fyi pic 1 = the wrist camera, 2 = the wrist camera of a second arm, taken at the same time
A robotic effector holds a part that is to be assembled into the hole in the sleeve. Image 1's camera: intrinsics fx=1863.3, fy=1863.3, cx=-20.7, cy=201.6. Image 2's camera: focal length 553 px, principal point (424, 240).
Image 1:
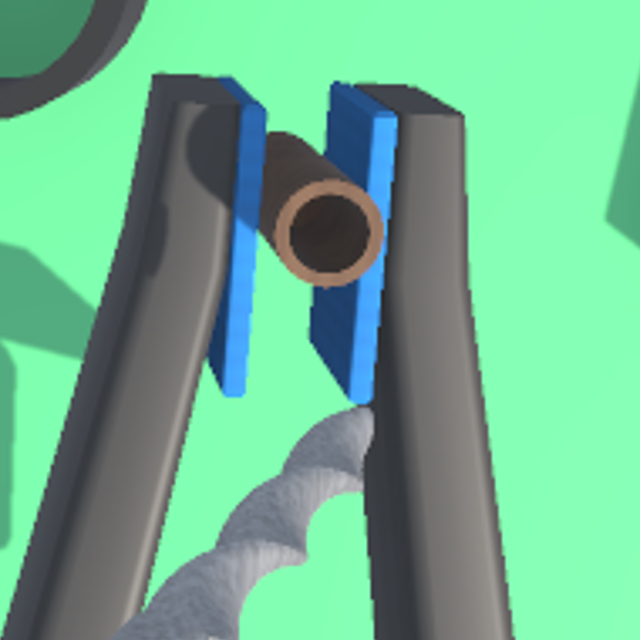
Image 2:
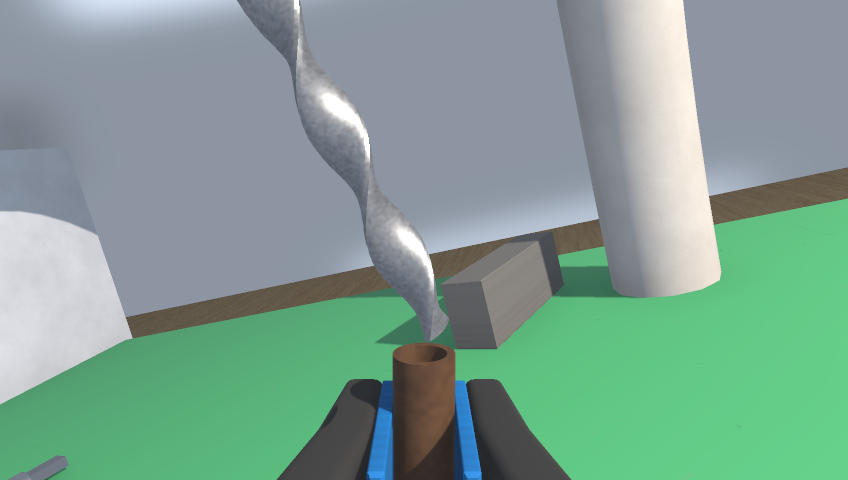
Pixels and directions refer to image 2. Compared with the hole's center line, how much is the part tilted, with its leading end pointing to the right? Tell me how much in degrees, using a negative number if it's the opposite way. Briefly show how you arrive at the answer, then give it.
Leading end at (436, 328)
30 mm back along its center line: (316, 90)
If it were straight, that would be at (437, 63)
The difference has a component of 120.5 px to the left
At about 9.23 px/mm, that's 120.5 / 9.23 = 13.1 mm
Its tail end leans asin(13.1 / 30) = 26° that way, so its leading end points to the right
Answer: 26
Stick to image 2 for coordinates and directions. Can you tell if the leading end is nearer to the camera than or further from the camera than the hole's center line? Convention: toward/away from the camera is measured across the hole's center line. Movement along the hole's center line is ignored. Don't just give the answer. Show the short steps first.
Image 2: leading end at (436, 328), hole at (424, 353)
Image 1: leading end at (352, 439), hole at (329, 234)
Let g be the gap along the axis, d the offset away from image 2's camera, and s the offset to the right in image 2
s ≈ 1.7 mm
In image 2 it looks 2.9 mm out along the axis: 0.94 g + 0.35 d = 2.9
In image 1 it looks 13.6 mm out along the axis: 0.27 g - 0.65 d + 0.71 s = 13.6
Solving: g = 8.8 mm, d = -15.4 mm
Answer: Nearer
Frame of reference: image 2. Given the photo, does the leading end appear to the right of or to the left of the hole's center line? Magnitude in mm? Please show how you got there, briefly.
Leading end at (436, 328), hole at (424, 353)
Gap along the axis ≈ 8.8 mm
Pushed straight in, it lands at (436, 399)
Its miss has a component of 12.4 px to the right
Scale that way ≈ 7.49 px/mm
Offset = 12.4 / 7.49 = 1.7 mm
Answer: Right, 1.7 mm
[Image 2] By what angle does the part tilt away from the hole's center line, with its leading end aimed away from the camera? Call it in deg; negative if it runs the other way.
3
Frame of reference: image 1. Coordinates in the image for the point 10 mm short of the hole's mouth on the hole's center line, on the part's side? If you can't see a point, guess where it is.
(353, 259)
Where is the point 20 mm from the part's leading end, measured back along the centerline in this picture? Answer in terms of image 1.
(281, 521)
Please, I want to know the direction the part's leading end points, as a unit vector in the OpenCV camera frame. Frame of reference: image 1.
[0.43, -0.19, 0.88]
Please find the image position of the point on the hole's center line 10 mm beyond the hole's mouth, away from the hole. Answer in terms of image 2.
(424, 287)
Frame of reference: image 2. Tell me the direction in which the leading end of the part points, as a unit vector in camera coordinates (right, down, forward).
[0.44, 0.88, 0.18]
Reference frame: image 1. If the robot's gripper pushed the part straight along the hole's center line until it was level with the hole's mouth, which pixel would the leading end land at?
(332, 407)
